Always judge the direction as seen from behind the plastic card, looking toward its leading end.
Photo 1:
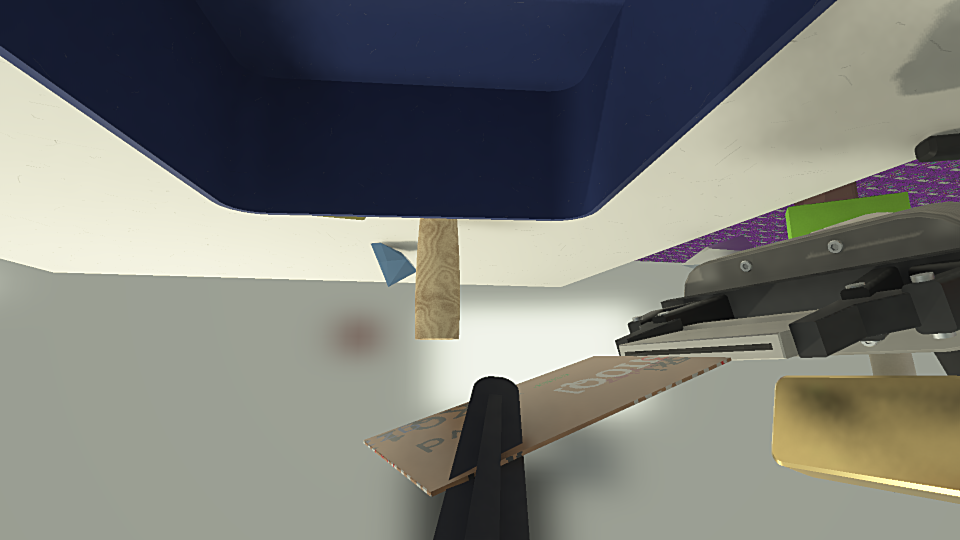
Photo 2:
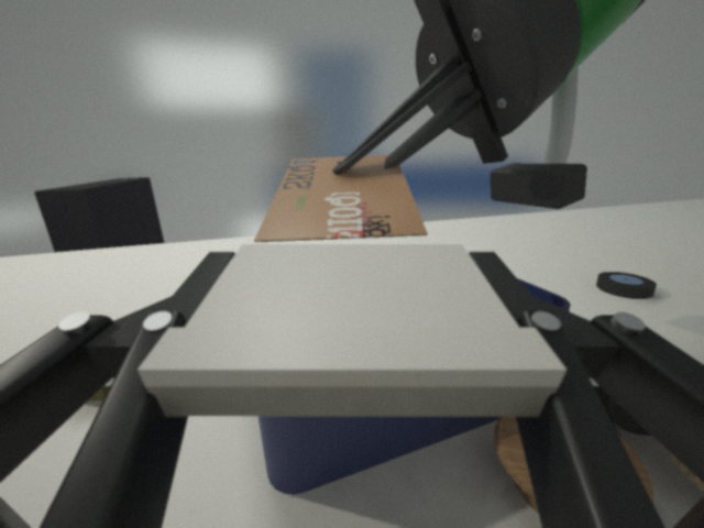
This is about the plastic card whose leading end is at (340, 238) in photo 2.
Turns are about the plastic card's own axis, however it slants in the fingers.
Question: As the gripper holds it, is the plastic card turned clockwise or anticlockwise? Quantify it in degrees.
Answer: Anticlockwise, 30°
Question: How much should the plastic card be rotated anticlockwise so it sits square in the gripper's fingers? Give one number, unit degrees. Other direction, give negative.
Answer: -30
